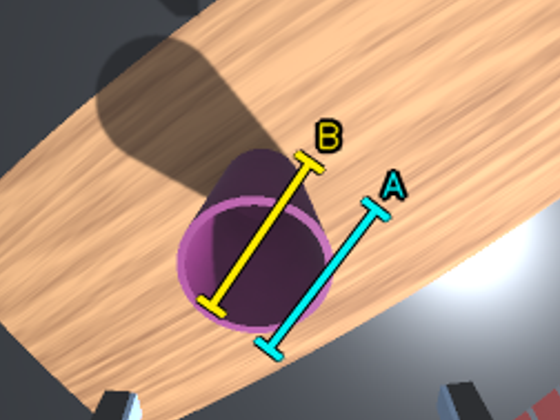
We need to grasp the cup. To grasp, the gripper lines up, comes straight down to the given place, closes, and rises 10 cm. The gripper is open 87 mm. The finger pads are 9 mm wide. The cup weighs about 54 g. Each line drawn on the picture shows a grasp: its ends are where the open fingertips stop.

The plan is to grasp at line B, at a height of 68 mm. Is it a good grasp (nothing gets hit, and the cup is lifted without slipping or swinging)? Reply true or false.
true
